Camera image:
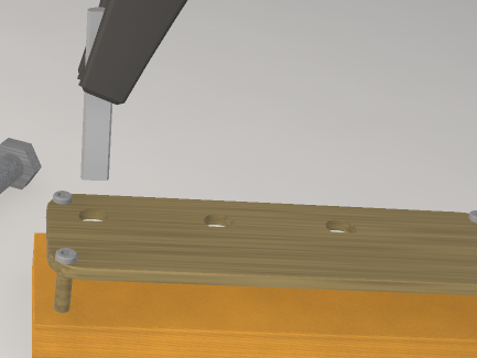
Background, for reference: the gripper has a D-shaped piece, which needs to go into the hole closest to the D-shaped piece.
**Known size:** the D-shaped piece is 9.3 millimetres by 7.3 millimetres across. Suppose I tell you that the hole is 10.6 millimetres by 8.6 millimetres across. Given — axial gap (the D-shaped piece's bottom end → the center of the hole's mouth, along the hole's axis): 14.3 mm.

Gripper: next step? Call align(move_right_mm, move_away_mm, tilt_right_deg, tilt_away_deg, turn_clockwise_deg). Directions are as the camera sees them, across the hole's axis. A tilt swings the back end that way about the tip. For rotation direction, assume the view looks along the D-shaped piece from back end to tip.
align(1.1, -0.1, 3, -6, 0)
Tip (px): (94, 177)
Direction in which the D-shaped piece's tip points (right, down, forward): [-0.05, 0.96, 0.28]
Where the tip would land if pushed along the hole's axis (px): (91, 215)
